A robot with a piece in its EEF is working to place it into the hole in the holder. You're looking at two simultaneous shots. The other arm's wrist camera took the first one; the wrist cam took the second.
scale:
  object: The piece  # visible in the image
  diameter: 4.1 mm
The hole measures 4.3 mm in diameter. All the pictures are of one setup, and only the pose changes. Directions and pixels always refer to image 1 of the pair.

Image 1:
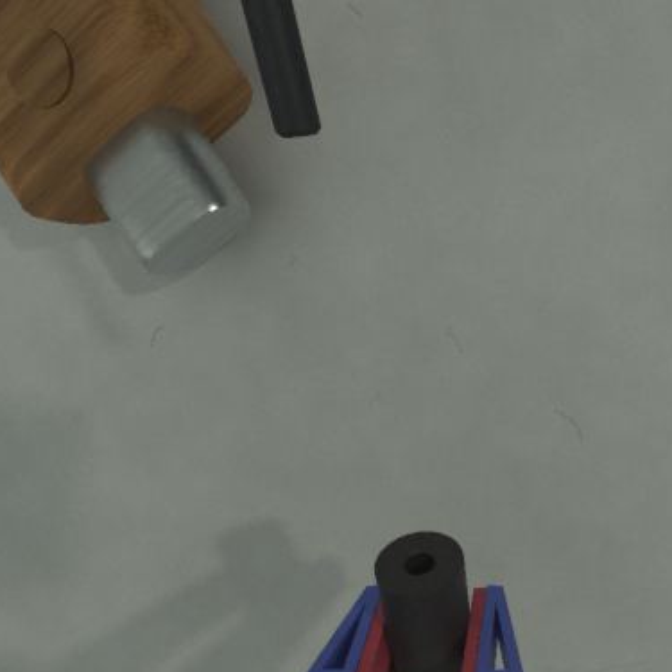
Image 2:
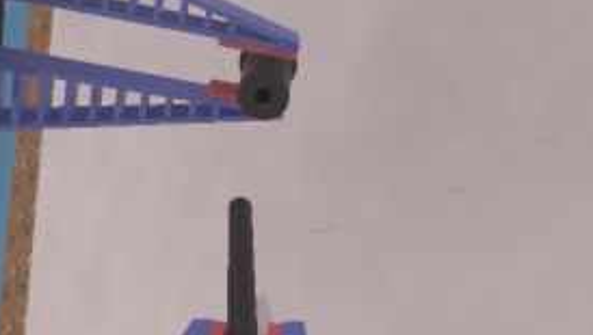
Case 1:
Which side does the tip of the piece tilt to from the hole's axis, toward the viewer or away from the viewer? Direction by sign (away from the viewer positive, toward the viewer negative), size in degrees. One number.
-6
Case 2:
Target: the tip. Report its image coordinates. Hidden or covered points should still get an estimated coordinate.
(300, 135)
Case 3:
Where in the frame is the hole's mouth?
(419, 561)

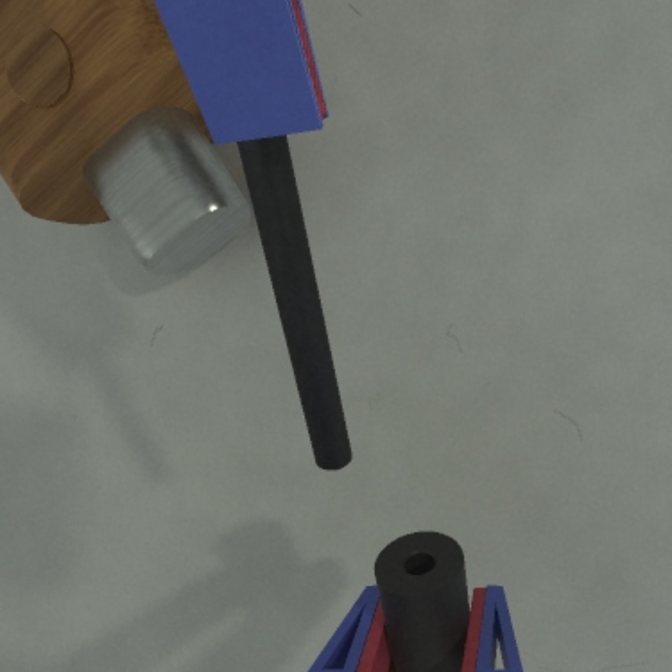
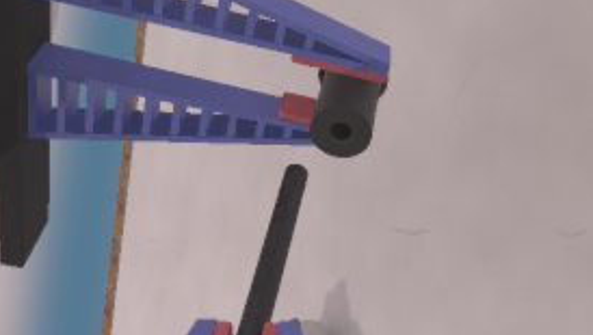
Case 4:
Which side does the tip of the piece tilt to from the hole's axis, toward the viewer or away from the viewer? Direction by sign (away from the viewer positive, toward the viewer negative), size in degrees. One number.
0
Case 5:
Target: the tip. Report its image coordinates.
(335, 462)
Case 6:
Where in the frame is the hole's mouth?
(419, 561)

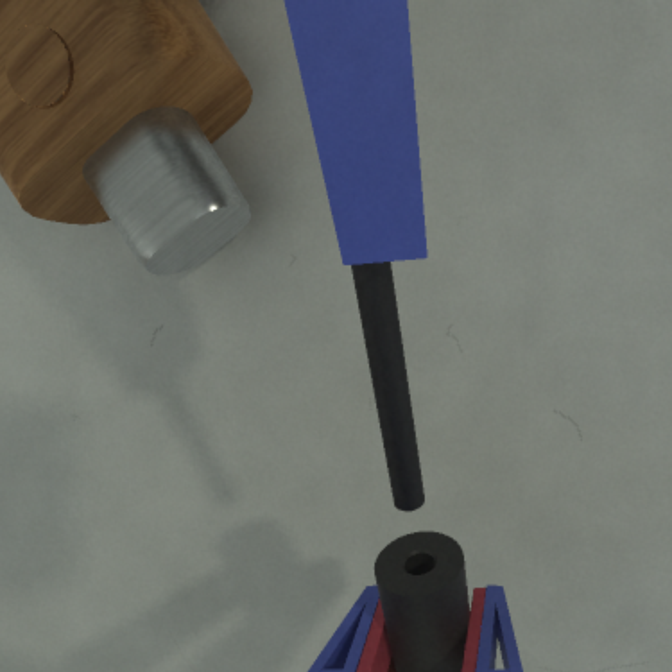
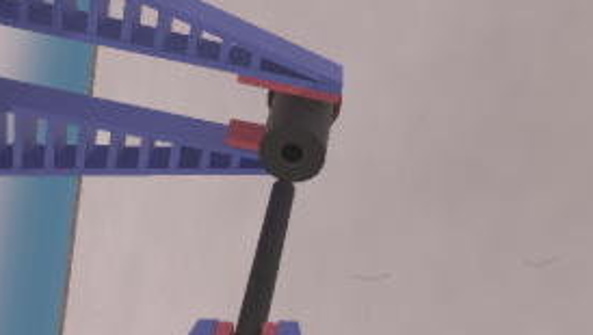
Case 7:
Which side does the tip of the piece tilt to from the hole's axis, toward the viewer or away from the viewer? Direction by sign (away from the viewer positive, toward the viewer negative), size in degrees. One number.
0
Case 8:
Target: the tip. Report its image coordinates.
(410, 504)
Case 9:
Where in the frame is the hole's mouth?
(419, 561)

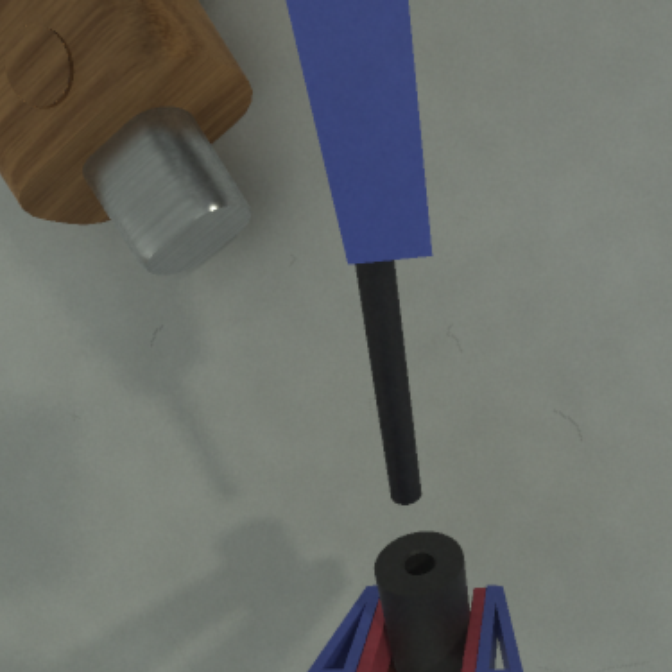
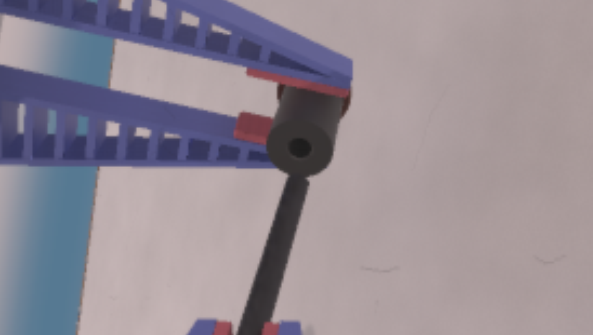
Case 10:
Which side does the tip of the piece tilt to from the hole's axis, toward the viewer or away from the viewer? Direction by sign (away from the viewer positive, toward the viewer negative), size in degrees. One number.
2
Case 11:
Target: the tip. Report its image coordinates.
(406, 497)
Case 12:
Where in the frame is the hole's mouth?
(419, 561)

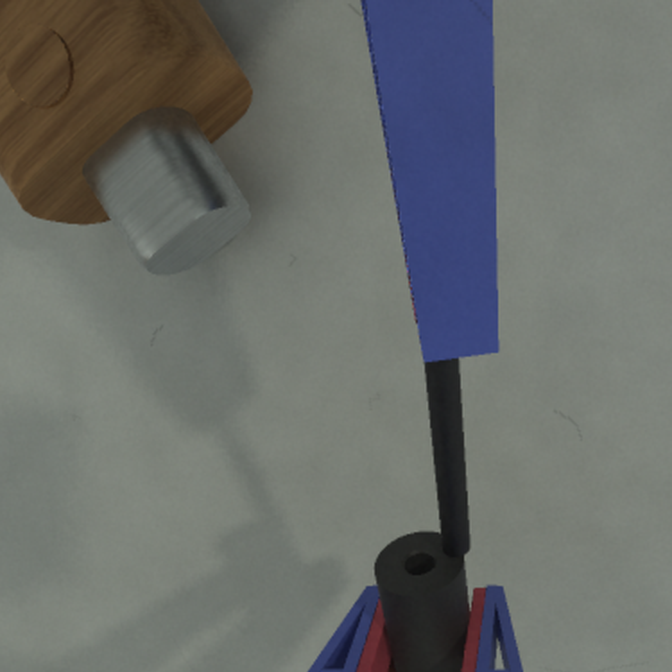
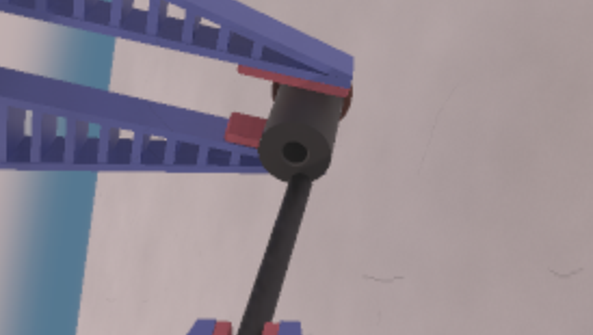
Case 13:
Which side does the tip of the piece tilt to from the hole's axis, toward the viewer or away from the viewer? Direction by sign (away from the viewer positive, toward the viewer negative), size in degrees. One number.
2
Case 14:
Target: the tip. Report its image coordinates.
(456, 549)
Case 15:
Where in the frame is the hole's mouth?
(419, 561)

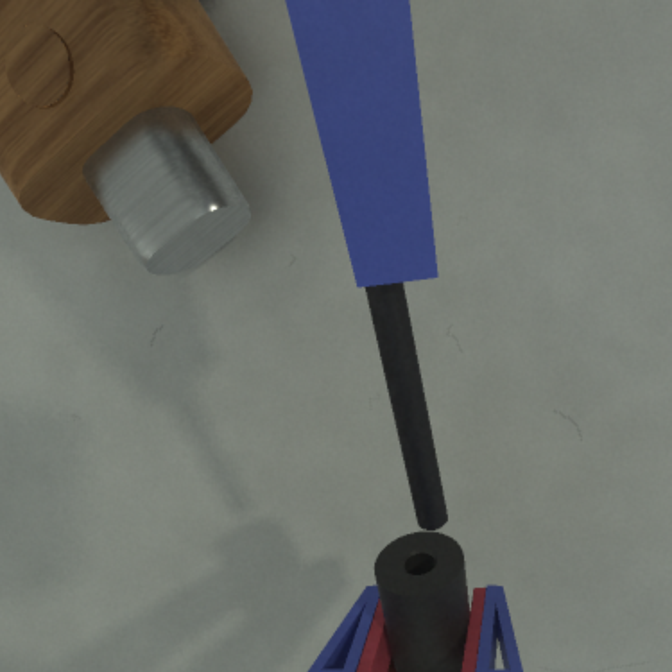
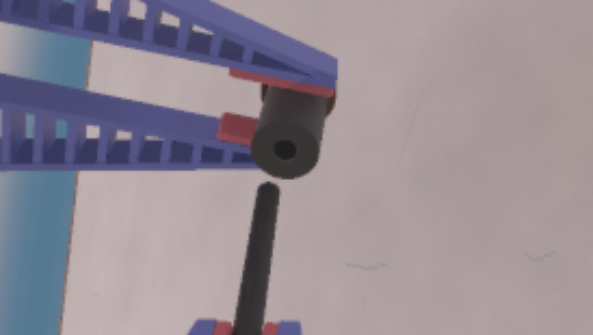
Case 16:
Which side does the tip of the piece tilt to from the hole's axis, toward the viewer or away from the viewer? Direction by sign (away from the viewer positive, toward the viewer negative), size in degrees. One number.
-4
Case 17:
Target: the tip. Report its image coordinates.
(433, 523)
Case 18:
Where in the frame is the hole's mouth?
(419, 561)
